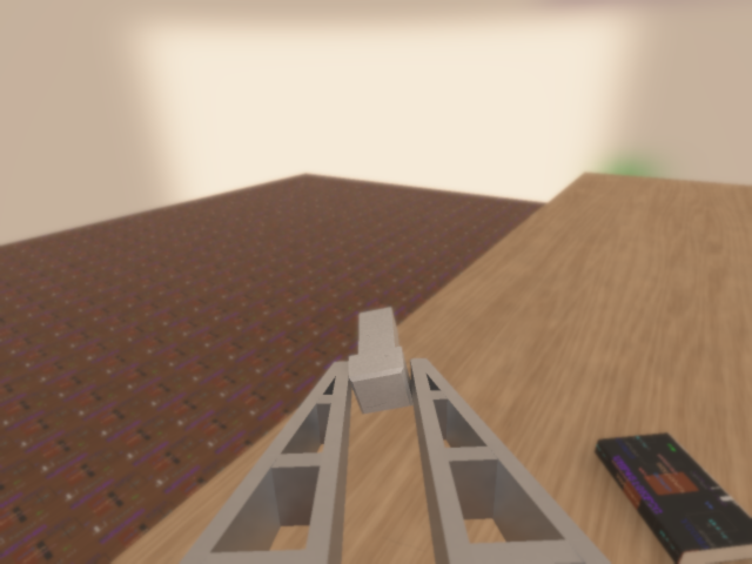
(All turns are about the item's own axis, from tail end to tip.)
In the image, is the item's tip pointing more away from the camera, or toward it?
away

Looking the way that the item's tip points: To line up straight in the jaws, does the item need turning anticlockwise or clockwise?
clockwise
